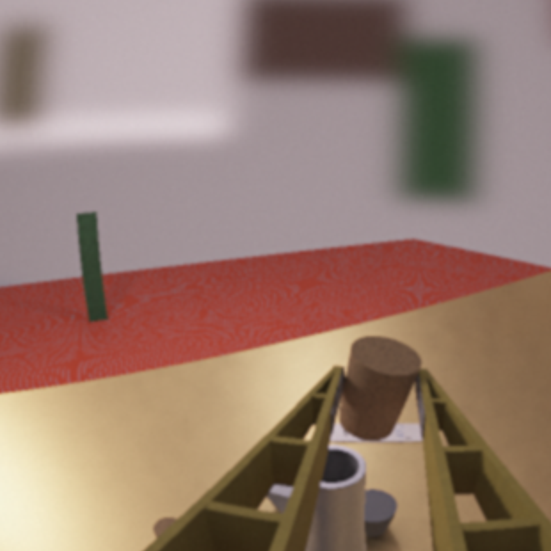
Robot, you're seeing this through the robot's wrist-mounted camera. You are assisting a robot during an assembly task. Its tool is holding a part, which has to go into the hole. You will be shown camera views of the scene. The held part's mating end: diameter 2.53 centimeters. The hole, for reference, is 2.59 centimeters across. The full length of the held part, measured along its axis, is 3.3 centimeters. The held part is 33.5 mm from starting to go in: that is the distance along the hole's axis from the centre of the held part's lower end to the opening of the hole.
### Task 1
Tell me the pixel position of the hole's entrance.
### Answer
[331, 465]

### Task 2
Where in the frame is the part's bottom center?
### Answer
[366, 421]

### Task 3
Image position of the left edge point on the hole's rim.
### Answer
[304, 464]

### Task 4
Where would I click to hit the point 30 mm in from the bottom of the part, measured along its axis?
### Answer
[384, 361]

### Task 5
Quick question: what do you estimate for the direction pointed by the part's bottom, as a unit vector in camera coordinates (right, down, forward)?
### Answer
[-0.21, 0.93, 0.29]

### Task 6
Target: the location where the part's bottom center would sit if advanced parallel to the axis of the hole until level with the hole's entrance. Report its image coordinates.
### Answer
[363, 480]

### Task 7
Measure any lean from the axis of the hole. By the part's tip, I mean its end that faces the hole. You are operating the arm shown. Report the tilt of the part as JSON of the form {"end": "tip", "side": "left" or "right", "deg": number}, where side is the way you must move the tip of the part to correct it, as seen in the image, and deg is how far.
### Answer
{"end": "tip", "side": "right", "deg": 11}

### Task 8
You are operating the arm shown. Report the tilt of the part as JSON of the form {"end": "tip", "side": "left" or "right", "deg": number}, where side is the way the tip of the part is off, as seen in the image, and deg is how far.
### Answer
{"end": "tip", "side": "left", "deg": 11}

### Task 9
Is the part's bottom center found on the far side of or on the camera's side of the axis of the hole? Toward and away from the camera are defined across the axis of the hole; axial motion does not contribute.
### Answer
Camera's side

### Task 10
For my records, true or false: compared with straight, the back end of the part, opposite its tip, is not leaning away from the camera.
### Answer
True
